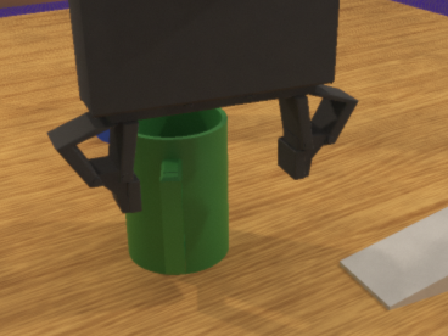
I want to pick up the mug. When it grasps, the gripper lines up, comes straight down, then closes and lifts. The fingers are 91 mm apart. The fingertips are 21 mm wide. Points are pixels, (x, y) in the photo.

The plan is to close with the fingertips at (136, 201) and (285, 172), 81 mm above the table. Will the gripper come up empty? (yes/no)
yes
